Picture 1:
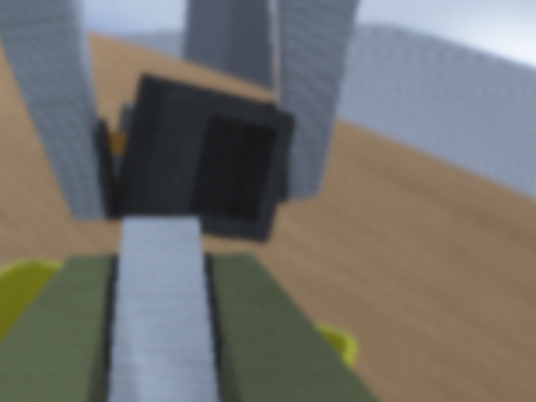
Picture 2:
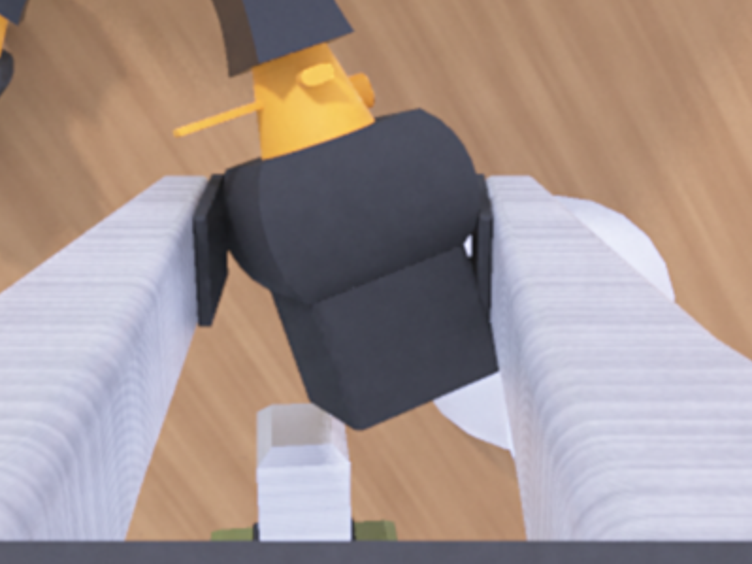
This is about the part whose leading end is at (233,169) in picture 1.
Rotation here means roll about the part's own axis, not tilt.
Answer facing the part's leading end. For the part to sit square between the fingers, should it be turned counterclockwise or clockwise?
Counterclockwise
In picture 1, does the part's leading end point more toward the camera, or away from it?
Toward
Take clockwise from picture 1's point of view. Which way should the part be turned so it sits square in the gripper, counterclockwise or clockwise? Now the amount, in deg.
18.6 degrees counterclockwise
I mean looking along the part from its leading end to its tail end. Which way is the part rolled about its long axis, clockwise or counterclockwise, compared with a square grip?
Clockwise
